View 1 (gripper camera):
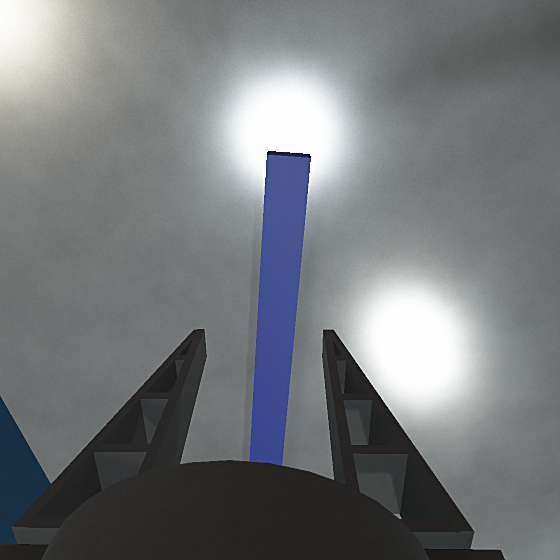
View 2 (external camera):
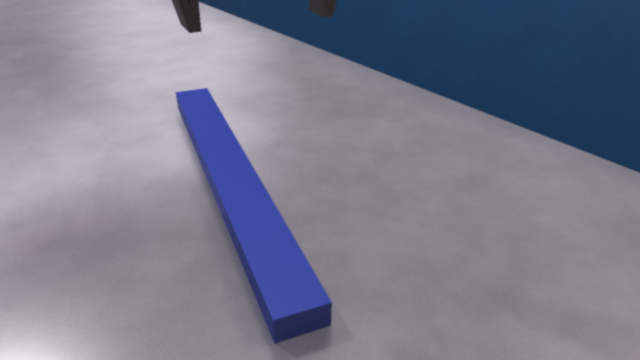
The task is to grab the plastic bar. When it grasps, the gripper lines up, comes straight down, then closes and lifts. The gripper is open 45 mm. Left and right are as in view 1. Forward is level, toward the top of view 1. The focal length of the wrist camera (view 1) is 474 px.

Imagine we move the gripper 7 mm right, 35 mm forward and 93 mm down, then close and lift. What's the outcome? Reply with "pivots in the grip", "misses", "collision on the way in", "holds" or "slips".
holds
